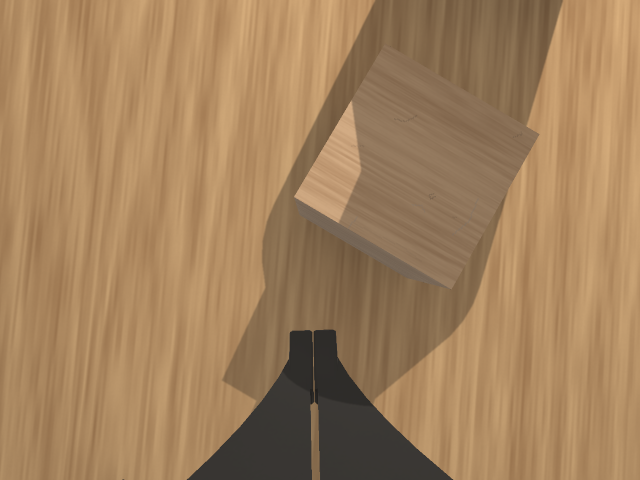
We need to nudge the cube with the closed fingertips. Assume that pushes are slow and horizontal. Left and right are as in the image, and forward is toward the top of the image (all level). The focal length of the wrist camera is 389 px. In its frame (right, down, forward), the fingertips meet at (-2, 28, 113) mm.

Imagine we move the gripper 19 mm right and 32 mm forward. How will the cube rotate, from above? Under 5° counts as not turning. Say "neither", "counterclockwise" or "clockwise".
neither
